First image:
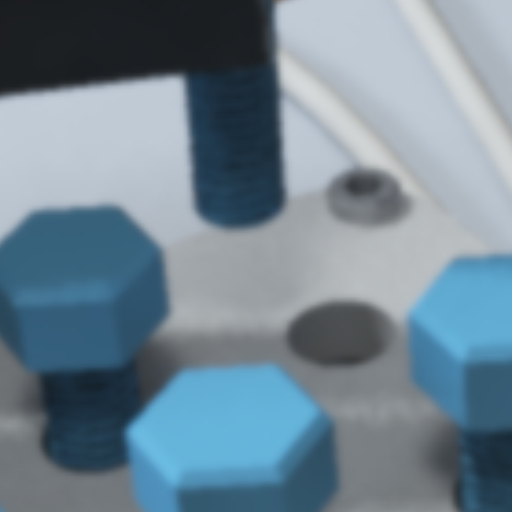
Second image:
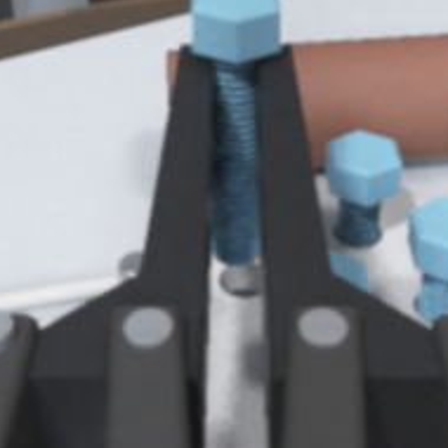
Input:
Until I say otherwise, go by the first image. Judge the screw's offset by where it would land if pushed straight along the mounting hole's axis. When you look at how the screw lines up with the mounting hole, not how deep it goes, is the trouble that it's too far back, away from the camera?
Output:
Yes
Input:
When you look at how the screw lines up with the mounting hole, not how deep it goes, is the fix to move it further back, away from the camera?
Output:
No
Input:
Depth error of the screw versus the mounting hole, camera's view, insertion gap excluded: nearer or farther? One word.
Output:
farther
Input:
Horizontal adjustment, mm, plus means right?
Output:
7.4 mm
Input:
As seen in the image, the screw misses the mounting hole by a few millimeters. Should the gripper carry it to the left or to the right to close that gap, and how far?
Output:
To the right, 7.4 mm
